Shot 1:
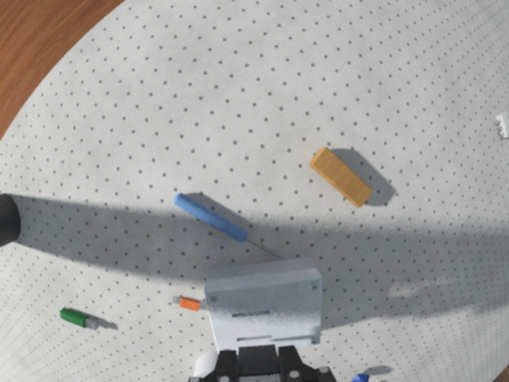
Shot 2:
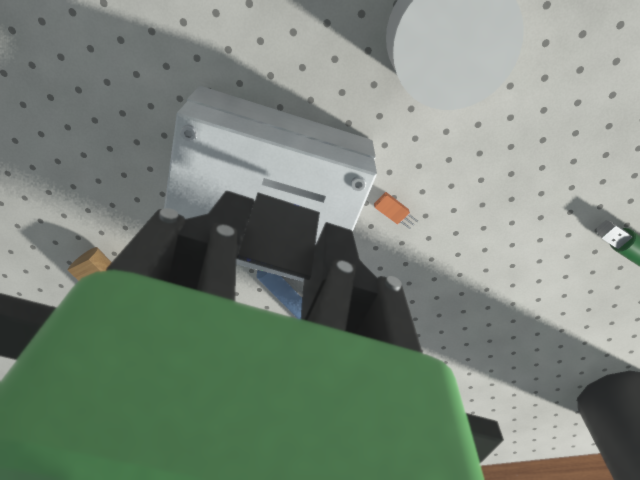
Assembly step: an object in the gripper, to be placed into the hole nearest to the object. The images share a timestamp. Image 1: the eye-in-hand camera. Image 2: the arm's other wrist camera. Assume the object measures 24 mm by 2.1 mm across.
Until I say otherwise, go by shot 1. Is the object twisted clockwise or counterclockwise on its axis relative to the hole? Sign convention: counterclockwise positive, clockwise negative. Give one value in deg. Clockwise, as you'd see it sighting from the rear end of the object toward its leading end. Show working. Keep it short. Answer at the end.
Across its leading end, its midline runs from (238, 347) to (274, 345)
Matched to the hole, that would run from (238, 348) to (274, 344)
So it's rolled about 2° clockwise
So: -2
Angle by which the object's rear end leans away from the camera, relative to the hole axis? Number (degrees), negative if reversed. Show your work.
If it were straight, the object would be seen about 43° from end-on
It's seen about 32° from end-on
Its rear end leans 43 - 32 = 11° toward the camera, so its leading end points away from the camera
So: -11
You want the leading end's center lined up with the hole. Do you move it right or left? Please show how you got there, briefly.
Leading end at (256, 346), hole at (254, 338)
Gap along the axis ≈ 10.2 mm
Pushed straight in, it lands at (256, 337)
Its miss has a component of 1.7 px right
Scale that way ≈ 1.44 px/mm
Offset = 1.7 / 1.44 = 1.2 mm
So: left
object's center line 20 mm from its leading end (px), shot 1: (258, 363)
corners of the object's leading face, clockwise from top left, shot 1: (238, 346), (274, 343), (275, 346), (238, 349)
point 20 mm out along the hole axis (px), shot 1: (255, 357)
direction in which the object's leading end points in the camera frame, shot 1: [-0.03, 0.06, 1.00]
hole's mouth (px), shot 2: (294, 190)
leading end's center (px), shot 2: (288, 203)
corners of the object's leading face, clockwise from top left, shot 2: (257, 191), (320, 211), (318, 215), (256, 195)
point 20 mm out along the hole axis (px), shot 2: (289, 217)
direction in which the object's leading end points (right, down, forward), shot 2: [0.09, -0.70, 0.71]
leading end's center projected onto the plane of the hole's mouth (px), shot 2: (290, 191)
